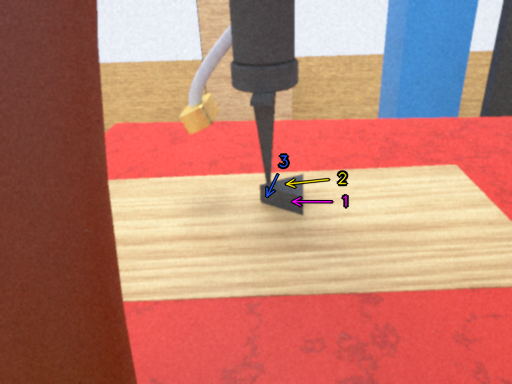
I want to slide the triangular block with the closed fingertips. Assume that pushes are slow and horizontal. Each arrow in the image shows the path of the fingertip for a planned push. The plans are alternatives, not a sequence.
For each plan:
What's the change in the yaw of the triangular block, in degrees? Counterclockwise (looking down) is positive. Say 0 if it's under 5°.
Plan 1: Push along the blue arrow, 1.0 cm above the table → 29
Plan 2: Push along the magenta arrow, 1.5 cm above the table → -22
